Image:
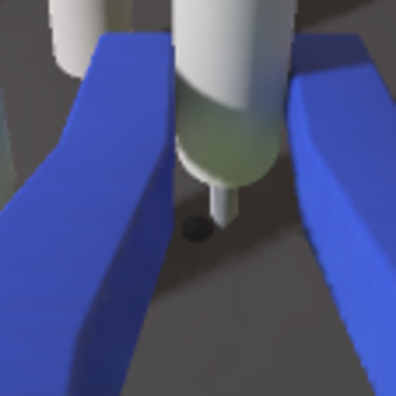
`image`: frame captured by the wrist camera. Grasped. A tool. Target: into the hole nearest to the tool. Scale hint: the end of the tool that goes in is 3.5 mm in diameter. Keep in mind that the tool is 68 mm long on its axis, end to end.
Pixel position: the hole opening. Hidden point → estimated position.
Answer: [197, 229]

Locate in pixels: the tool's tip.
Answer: [223, 227]

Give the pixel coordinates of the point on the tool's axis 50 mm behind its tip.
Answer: [234, 11]

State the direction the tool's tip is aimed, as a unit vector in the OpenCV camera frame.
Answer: [0.00, 0.59, 0.81]

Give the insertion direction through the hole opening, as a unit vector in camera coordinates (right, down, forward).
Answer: [0.02, 0.75, 0.66]

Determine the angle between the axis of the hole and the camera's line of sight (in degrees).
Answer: 36.8 degrees

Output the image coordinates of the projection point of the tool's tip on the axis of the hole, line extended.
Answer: [196, 186]

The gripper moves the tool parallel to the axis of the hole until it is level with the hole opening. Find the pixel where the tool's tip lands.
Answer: [223, 269]

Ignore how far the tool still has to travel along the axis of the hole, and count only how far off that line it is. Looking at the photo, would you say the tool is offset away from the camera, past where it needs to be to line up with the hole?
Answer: No

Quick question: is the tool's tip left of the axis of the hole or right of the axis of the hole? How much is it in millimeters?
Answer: right, 3 mm

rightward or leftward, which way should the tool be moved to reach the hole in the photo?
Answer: leftward

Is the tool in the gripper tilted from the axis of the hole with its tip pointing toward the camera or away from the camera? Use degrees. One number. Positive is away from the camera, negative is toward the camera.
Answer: 12.7

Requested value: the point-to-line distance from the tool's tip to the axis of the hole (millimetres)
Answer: 7 mm
